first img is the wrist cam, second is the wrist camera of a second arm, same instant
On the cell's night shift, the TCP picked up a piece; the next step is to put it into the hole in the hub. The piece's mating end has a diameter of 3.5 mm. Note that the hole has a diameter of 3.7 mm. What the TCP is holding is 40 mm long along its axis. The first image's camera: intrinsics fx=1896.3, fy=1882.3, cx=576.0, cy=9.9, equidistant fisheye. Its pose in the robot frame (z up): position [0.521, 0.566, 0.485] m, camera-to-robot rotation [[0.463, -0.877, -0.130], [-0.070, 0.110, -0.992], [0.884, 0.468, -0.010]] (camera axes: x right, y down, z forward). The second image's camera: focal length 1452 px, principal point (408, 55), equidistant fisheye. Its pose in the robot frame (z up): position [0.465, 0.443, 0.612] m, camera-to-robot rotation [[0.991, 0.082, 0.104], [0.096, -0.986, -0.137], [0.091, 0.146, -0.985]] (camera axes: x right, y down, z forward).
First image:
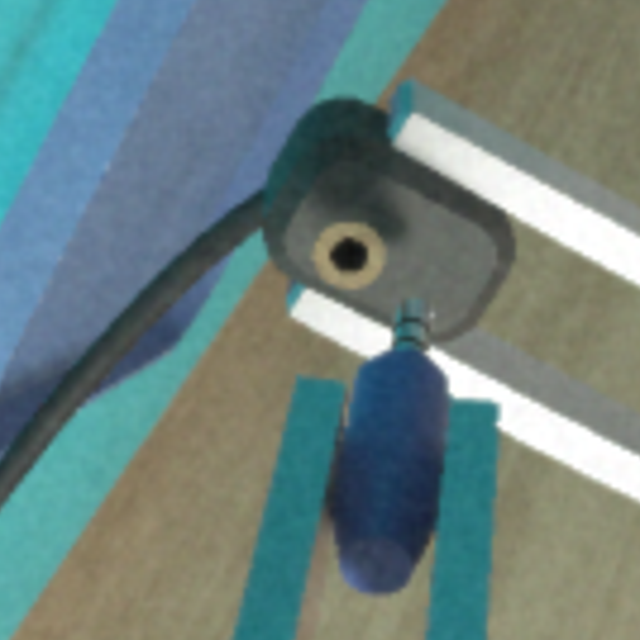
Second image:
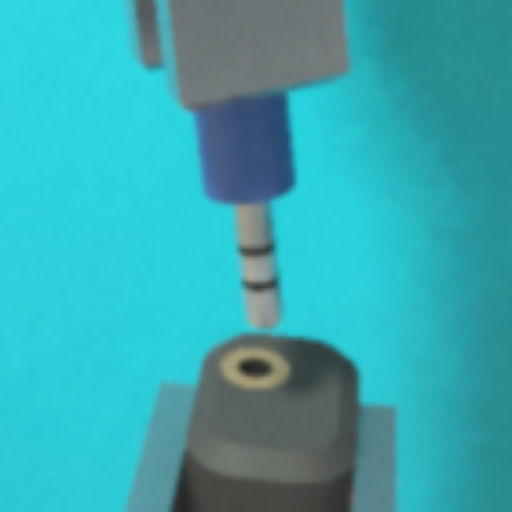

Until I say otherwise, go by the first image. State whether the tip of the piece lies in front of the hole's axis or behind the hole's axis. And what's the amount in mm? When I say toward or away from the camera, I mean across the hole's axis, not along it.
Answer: 3 mm behind
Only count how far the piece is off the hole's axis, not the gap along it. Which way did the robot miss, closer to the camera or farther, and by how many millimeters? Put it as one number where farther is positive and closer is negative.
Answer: +3 mm
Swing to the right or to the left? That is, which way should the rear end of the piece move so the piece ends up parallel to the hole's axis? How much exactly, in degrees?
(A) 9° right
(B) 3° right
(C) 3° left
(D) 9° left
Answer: A
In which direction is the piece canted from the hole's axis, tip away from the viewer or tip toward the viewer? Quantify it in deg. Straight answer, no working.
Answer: 7° toward
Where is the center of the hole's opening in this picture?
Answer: (349, 255)
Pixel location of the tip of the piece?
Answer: (415, 311)
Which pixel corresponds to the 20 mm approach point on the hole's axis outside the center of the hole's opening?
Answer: (356, 334)
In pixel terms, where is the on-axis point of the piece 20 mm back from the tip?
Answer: (397, 427)
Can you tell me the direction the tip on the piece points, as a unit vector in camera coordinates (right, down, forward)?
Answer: [0.00, -0.34, 0.94]
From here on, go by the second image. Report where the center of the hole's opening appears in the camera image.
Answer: (255, 368)
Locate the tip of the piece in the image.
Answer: (266, 322)
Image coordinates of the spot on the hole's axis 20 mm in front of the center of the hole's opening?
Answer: (269, 191)
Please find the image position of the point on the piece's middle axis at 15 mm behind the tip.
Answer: (248, 175)
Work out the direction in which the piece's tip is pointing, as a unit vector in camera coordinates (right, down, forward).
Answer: [0.07, 0.95, 0.32]
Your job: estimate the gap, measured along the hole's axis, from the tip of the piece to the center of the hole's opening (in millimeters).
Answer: 9
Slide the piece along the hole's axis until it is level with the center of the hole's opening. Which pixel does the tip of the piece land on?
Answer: (259, 404)
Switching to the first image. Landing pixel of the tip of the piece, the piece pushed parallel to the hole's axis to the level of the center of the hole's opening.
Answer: (409, 275)
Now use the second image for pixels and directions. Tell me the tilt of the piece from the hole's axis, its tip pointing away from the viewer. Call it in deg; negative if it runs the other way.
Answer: -4
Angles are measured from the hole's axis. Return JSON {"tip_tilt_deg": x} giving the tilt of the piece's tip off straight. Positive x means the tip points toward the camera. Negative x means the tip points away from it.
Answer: {"tip_tilt_deg": 4}
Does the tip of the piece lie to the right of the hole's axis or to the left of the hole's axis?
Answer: Right
